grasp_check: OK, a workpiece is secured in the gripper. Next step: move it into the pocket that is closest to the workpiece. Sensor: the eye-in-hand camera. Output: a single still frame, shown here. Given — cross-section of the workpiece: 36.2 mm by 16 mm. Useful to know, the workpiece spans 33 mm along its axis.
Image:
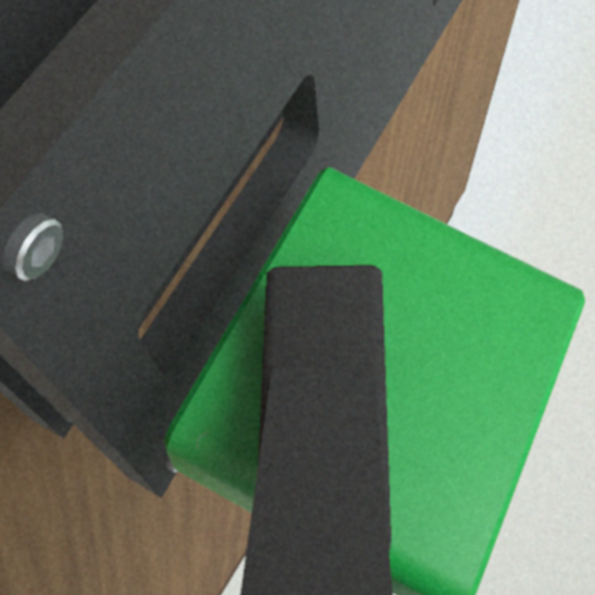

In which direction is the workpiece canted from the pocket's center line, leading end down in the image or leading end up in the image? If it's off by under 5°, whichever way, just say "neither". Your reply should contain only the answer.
neither
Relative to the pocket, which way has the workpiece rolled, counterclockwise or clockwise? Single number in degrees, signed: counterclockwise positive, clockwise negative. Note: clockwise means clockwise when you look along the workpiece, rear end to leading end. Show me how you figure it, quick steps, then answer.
Across its leading end, its midline runs from (168, 451) to (319, 191)
Matched to the pocket, that would run from (168, 451) to (319, 192)
So it's rolled about 0°
=> 0
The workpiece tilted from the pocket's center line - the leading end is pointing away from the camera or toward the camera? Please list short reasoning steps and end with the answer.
If it were straight, the workpiece would be seen about 73° from end-on
It's seen about 81° from end-on
Its rear end leans 81 - 73 = 8° away from the camera, so its leading end points toward the camera
=> toward
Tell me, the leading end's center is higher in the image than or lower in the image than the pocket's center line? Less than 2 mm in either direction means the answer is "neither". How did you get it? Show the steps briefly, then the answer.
Leading end at (250, 311), pocket at (240, 220)
Gap along the axis ≈ 5.7 mm
Pushed straight in, it lands at (208, 289)
Its miss has a component of 76.7 px down in the image
Scale that way ≈ 8.7 px/mm
Offset = 76.7 / 8.7 = 8.8 mm
=> lower
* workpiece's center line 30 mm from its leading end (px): (491, 437)
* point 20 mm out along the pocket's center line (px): (394, 293)
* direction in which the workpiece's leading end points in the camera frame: [-0.89, -0.43, 0.17]
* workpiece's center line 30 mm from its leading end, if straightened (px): (494, 436)
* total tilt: 8°
